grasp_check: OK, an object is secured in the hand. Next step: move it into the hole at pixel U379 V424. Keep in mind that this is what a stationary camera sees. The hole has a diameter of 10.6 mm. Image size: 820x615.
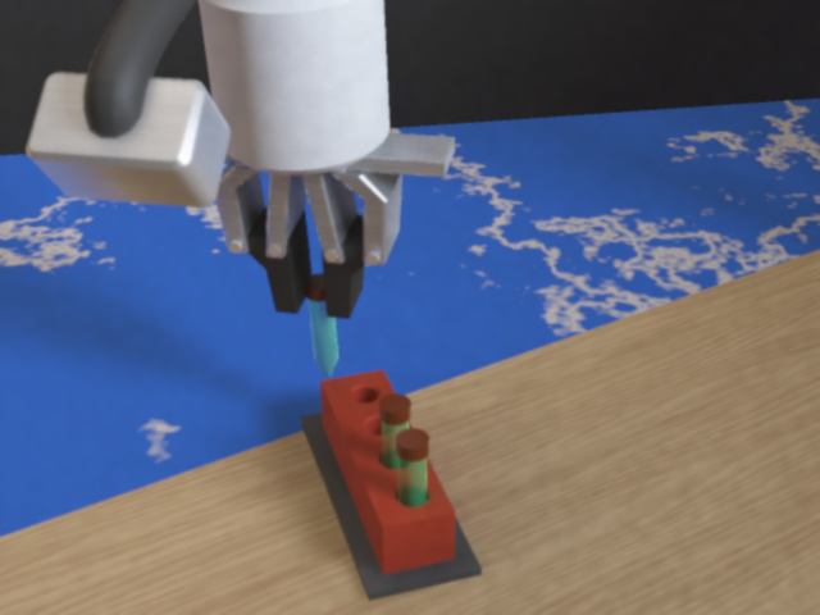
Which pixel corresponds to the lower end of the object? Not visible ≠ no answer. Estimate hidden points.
[327, 375]

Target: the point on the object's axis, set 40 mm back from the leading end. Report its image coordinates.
[320, 292]

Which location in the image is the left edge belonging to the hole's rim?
[365, 425]

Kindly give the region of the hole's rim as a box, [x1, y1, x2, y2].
[365, 416, 393, 433]

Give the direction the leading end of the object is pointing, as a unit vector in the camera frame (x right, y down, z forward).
[0.03, 0.82, 0.57]

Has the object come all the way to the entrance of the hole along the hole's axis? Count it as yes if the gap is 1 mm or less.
yes

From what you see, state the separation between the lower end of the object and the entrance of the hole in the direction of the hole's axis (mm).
0.2 mm

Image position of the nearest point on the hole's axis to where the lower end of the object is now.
[379, 424]

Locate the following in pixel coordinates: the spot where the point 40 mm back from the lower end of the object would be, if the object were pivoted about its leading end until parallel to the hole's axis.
[324, 289]

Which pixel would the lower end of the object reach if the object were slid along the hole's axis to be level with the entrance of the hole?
[327, 375]

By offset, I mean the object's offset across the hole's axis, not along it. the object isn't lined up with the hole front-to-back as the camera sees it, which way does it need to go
forward, toward the camera

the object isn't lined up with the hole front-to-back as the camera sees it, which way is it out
back, away from the camera

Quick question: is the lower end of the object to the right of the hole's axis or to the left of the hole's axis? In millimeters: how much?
left, 19.5 mm

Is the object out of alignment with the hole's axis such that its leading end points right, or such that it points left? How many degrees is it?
right, 2.1 deg

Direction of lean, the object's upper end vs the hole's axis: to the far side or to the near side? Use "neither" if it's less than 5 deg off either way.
neither

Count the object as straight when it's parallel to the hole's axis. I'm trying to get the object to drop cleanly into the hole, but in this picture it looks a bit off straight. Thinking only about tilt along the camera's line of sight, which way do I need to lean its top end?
Away from the camera

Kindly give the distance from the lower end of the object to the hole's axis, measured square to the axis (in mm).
38.4 mm
